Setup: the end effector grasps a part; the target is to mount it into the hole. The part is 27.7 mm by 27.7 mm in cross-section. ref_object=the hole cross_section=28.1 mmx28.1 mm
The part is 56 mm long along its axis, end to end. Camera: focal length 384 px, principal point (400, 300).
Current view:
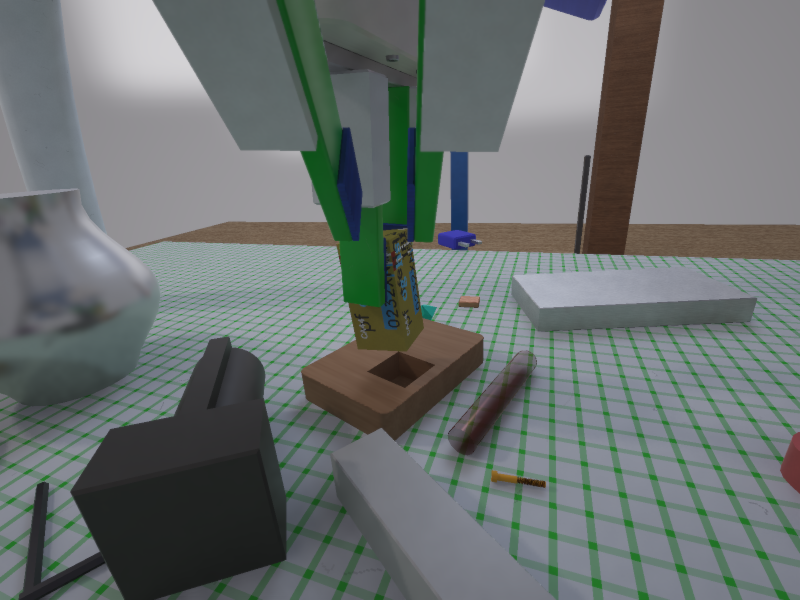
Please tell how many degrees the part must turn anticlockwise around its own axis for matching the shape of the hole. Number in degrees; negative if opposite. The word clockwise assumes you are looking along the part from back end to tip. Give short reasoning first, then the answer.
Across its tip, its midline runs from (369, 337) to (415, 339)
Matched to the hole, that would run from (373, 334) to (411, 342)
So it's rolled about 18° anticlockwise
Final answer: -18
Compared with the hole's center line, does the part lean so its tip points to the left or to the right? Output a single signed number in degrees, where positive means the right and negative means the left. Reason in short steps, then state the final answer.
Tip at (391, 338)
20 mm back along its center line: (386, 304)
If it were straight, that would be at (389, 304)
The difference has a component of 3.3 px to the left
At about 1.91 px/mm, that's 3.3 / 1.91 = 1.7 mm
Its back end leans asin(1.7 / 20) = 5° that way, so its tip points to the right
Final answer: +5
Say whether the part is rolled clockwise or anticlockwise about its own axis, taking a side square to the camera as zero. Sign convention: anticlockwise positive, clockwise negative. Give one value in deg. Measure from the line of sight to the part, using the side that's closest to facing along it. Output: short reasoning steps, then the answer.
Across its tip, its midline runs from (369, 337) to (415, 339)
Square to the camera, that would run from (366, 342) to (417, 333)
So it's rolled about 27° clockwise
Final answer: -27
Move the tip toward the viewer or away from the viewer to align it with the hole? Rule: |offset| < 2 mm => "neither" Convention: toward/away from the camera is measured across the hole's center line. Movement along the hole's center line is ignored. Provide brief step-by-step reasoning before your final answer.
Tip at (391, 338), hole at (401, 368)
Gap along the axis ≈ 22.1 mm
Pushed straight in, it lands at (394, 373)
Its miss has a component of 4.6 px toward the viewer
Scale that way ≈ 0.94 px/mm
Offset = 4.6 / 0.94 = 4.9 mm
Final answer: away
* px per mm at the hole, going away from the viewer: 0.9
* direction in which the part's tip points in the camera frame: [0.15, 0.93, 0.33]
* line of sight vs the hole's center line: 58°
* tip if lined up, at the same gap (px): (399, 333)
